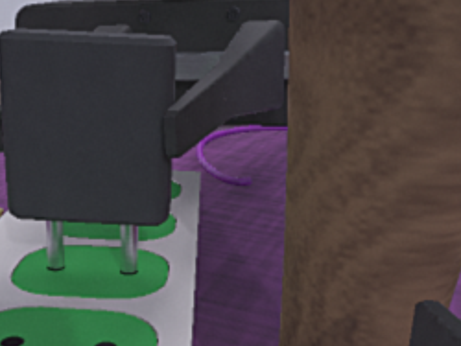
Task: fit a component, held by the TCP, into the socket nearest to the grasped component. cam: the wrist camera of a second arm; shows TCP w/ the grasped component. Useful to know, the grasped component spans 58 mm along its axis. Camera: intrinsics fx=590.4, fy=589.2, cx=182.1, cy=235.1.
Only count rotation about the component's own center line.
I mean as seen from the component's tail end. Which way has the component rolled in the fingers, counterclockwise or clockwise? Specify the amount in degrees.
12° counterclockwise
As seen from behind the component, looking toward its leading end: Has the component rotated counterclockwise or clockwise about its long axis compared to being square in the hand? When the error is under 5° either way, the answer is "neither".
Counterclockwise
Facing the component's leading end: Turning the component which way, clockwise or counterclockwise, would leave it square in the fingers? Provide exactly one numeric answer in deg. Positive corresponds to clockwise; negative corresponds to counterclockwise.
-12
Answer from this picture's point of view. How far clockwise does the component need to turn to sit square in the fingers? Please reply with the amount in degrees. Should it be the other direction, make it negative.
12
